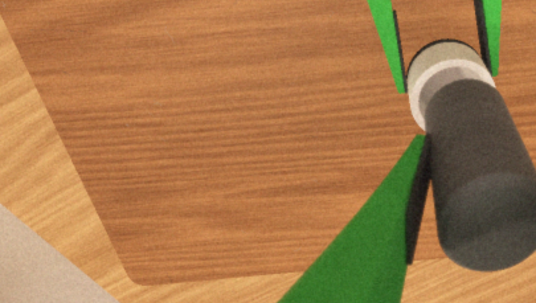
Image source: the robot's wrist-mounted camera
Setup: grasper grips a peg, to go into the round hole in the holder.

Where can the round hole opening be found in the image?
(454, 99)

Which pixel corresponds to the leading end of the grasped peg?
(465, 113)

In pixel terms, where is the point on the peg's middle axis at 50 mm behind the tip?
(494, 217)

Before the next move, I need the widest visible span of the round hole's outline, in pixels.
72 px

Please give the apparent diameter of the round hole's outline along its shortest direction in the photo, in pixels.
63 px

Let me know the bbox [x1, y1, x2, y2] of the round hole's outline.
[418, 66, 488, 131]

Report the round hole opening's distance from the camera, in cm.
19.1 cm

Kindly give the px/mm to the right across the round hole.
2.6

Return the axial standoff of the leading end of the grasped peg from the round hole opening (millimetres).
25.2 mm

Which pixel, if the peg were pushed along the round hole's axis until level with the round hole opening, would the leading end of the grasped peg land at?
(453, 82)

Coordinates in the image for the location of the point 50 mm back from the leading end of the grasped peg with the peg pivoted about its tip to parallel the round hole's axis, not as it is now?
(502, 213)

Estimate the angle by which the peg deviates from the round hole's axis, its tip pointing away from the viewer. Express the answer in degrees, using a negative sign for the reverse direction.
0

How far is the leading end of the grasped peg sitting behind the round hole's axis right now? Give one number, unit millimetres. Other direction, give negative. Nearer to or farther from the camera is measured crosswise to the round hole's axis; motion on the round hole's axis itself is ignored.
-7.1

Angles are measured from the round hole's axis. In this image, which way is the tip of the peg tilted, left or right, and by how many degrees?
Right, 2 degrees

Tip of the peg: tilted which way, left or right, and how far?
2° to the right
